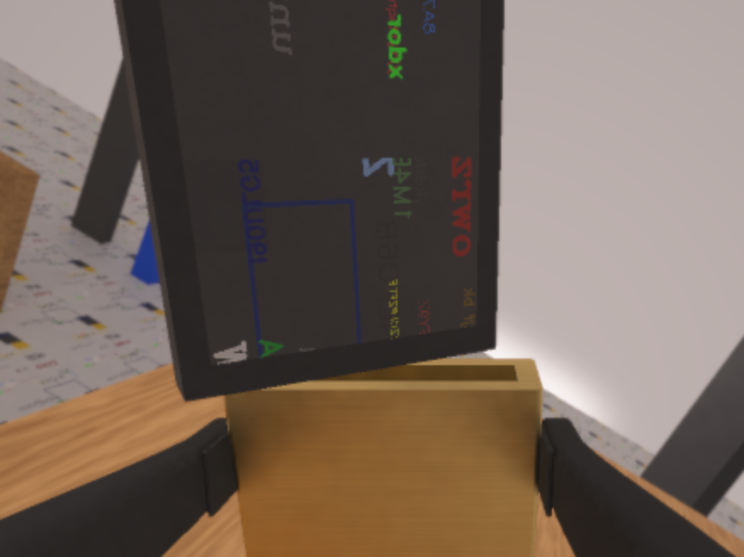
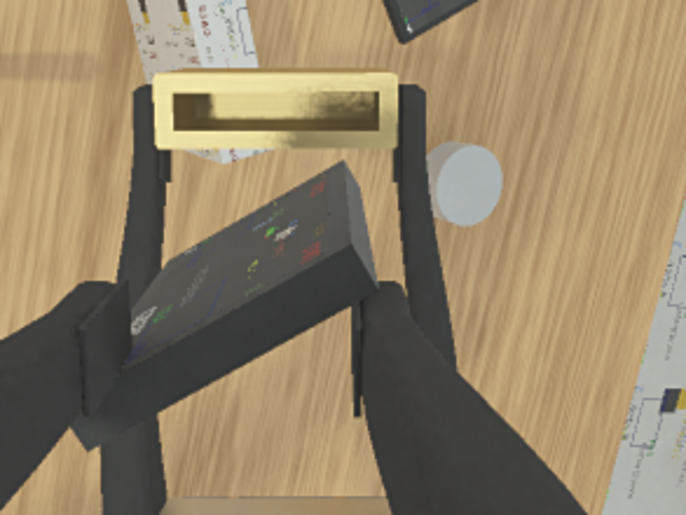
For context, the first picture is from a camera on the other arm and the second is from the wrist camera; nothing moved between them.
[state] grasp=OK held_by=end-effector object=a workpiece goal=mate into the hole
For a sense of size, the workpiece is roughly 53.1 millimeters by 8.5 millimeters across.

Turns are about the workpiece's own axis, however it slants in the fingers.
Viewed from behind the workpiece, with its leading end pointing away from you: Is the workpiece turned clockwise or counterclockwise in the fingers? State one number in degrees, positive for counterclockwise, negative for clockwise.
30
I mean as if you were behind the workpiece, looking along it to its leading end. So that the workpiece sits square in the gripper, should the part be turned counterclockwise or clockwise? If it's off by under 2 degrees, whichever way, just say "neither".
Clockwise
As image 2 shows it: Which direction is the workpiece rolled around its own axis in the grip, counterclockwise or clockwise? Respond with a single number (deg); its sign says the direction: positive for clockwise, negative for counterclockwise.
-30
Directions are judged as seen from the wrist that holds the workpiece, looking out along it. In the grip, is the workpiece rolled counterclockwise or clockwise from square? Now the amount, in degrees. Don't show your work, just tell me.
Counterclockwise, 30 degrees
